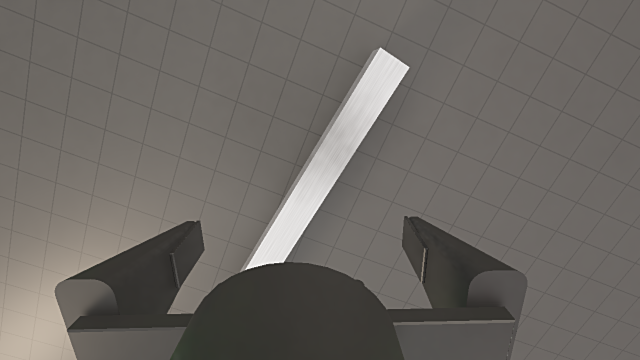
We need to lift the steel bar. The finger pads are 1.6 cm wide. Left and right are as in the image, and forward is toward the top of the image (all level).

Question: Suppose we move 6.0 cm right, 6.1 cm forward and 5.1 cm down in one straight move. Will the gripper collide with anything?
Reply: No

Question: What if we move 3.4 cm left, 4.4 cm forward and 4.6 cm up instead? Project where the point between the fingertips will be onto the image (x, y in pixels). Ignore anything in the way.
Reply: [175, 172]

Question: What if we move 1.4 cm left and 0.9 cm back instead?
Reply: [275, 250]
